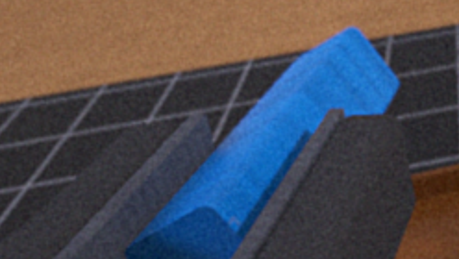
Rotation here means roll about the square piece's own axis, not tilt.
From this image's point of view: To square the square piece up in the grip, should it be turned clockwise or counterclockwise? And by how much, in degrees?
clockwise, 28°
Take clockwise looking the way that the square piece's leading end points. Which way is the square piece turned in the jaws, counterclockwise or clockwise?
counterclockwise
